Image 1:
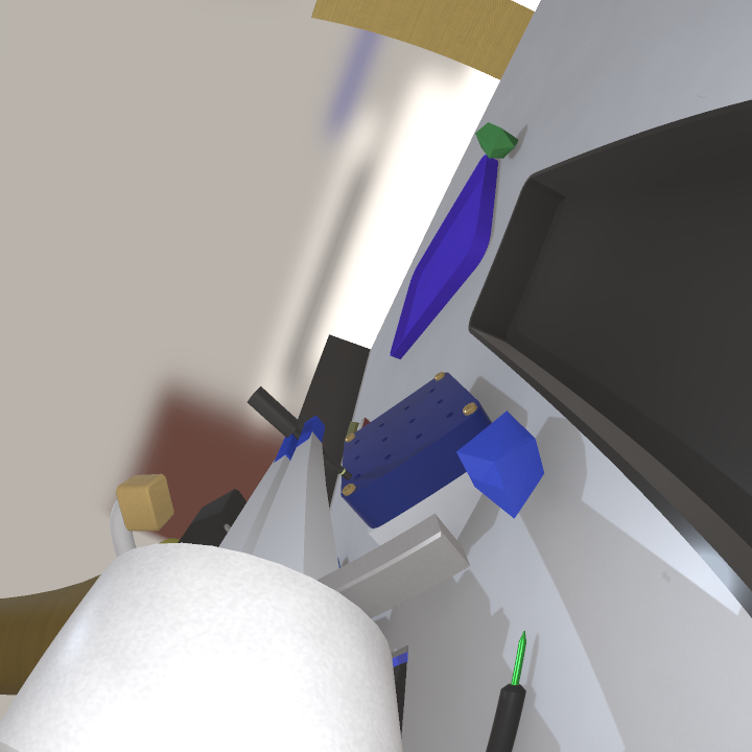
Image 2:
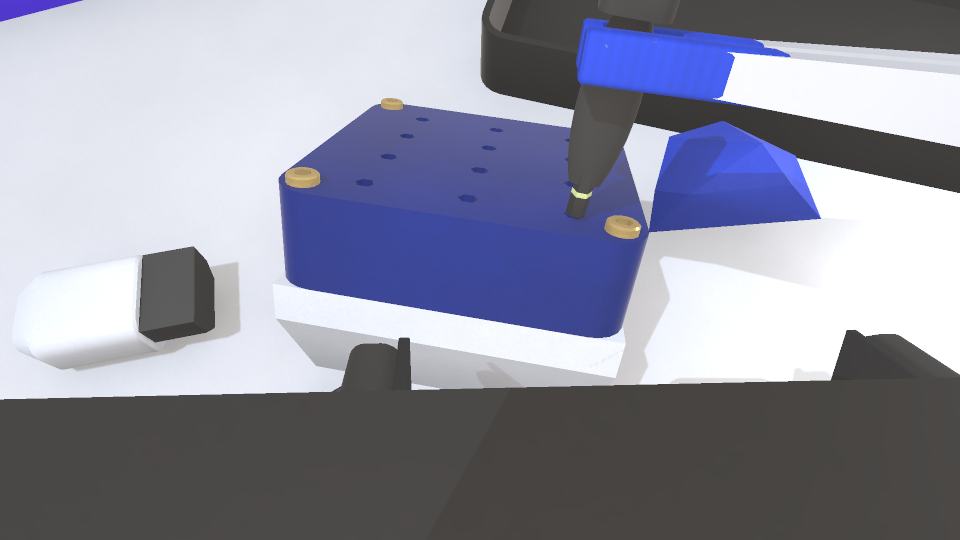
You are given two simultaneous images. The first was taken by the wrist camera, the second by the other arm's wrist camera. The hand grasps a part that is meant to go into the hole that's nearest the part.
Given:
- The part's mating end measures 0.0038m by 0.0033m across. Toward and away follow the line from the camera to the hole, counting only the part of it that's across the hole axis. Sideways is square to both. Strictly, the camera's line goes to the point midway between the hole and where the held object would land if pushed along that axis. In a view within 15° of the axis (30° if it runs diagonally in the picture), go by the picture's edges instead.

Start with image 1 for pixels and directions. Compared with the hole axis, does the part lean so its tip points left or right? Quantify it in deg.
right, 9°

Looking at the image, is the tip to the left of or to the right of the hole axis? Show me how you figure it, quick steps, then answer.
Tip at (349,477), hole at (357,476)
Gap along the axis ≈ 1.8 mm
Pushed straight in, it lands at (351,480)
Its miss has a component of 6.6 px left
Scale that way ≈ 2.05 px/mm
Offset = 6.6 / 2.05 = 3.2 mm
Answer: left
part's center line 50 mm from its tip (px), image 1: (271,409)
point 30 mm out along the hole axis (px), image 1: (319,430)
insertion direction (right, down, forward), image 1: [0.58, 0.79, 0.22]
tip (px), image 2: (575,213)
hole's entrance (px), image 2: (573,214)
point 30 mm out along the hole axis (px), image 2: (607,57)
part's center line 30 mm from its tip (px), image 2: (621,56)
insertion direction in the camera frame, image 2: [-0.10, 0.86, 0.50]
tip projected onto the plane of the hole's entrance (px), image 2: (573,221)
